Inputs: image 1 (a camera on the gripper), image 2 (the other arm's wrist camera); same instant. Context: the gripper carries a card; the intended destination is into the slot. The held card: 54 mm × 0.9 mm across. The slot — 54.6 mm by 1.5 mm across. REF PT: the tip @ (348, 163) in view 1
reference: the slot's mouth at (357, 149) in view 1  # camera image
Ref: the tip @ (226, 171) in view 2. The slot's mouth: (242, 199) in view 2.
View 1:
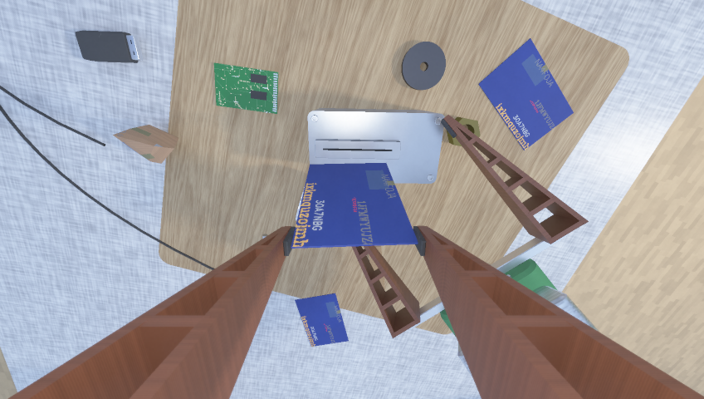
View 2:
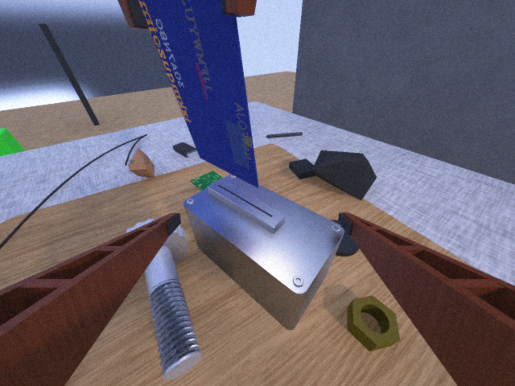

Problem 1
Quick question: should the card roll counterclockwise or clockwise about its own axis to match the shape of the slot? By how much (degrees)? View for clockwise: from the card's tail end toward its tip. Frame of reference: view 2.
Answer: Clockwise, 1°
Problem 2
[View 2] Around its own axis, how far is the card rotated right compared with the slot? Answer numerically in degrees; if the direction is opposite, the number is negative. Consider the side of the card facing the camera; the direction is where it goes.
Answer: 1
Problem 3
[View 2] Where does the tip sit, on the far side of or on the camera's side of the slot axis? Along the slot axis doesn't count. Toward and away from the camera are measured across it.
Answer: Far side
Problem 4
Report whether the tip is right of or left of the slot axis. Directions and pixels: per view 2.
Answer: Left
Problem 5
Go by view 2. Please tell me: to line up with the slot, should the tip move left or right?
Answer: Right
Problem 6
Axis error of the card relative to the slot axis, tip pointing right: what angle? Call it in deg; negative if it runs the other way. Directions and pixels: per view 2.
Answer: 6
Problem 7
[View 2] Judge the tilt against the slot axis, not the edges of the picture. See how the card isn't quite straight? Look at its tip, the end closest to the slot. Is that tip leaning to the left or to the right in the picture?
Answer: Right
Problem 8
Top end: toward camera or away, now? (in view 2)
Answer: toward
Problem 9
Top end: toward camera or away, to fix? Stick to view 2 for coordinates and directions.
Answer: away
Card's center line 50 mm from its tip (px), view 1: (351, 201)
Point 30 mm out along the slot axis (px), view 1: (359, 158)
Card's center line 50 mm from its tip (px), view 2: (203, 90)
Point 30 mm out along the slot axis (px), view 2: (239, 163)
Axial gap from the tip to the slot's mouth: 23.9 mm
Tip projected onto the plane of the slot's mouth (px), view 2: (230, 198)
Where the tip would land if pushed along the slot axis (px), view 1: (348, 156)
